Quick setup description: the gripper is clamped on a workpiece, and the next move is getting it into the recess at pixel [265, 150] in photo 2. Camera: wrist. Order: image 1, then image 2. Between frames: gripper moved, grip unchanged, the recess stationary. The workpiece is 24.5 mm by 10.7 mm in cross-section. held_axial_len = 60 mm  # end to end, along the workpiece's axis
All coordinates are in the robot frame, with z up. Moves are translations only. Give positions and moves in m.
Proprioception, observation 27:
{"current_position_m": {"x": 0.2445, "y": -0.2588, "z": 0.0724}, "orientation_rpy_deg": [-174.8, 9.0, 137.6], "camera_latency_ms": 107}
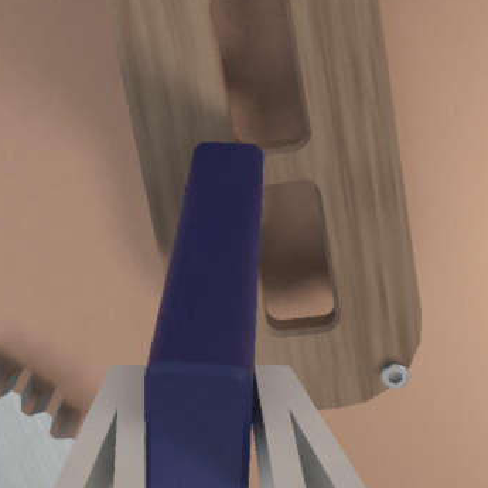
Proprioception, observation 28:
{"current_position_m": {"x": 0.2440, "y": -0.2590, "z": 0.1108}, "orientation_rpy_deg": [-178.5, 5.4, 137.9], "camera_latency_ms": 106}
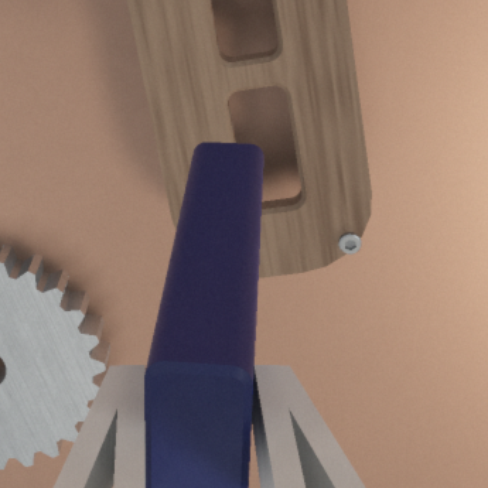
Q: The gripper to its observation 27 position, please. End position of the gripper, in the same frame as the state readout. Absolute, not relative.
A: {"x": 0.2445, "y": -0.2588, "z": 0.0724}
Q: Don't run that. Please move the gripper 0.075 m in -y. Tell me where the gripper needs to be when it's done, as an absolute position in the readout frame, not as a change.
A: {"x": 0.2440, "y": -0.3340, "z": 0.1108}
